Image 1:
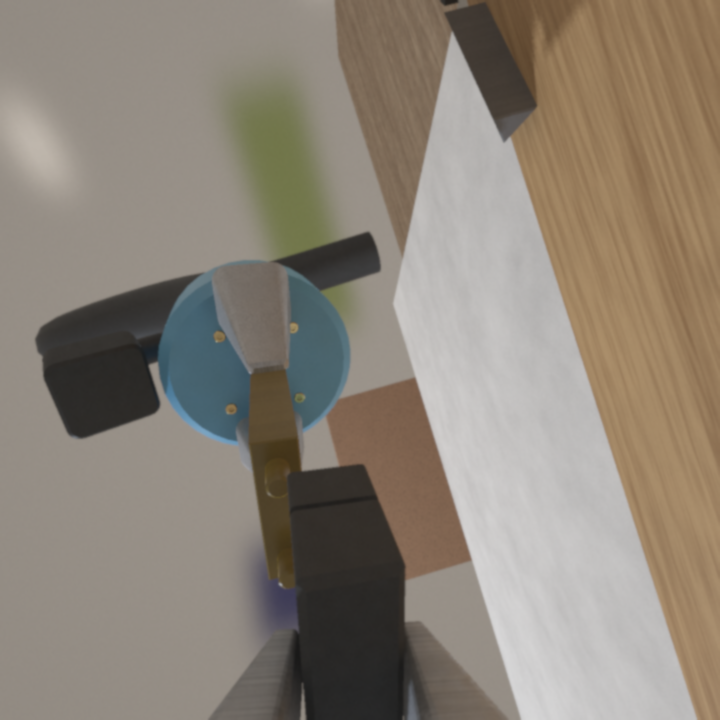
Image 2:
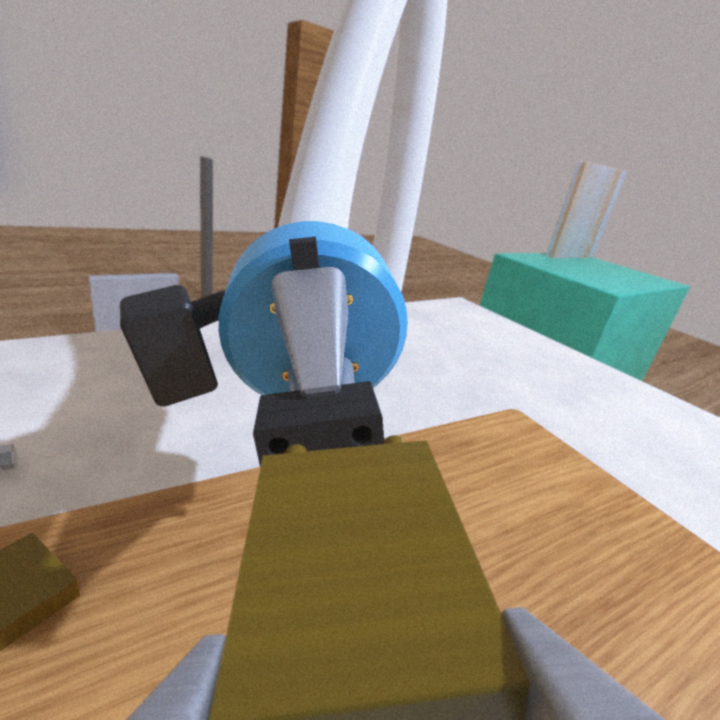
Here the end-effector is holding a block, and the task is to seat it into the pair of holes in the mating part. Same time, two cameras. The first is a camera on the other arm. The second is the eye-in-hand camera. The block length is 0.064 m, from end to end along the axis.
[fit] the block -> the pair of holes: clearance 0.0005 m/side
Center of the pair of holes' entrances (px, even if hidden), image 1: x=331, y=561
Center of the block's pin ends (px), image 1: x=285, y=537
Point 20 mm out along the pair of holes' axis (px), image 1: x=318, y=496
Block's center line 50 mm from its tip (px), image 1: x=275, y=430
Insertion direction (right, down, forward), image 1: [0.20, 0.29, -0.94]
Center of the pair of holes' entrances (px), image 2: x=320, y=441
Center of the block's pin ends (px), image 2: x=345, y=447
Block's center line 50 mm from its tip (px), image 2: x=364, y=628
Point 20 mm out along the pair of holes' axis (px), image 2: x=323, y=484
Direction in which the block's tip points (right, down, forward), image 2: [-0.09, -0.37, 0.93]
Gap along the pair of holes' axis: 0.0167 m
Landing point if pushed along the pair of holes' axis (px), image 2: x=340, y=415
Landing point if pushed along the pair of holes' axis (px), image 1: x=288, y=598
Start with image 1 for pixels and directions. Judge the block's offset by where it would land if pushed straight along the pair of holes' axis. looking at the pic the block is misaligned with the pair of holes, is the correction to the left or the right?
to the right
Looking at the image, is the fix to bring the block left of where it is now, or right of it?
The fix is to bring it right.
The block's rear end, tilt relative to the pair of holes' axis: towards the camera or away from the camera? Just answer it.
Towards
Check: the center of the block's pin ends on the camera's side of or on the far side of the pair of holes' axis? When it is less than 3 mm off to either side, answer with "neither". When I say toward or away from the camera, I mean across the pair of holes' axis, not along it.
Far side
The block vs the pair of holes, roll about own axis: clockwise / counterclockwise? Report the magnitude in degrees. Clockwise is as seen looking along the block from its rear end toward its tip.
Clockwise, 2°
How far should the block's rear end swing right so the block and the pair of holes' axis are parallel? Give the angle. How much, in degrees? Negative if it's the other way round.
1
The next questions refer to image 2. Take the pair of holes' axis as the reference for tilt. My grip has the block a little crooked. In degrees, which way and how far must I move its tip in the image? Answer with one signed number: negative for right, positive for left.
2°
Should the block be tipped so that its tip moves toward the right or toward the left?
Its tip should move toward the left.
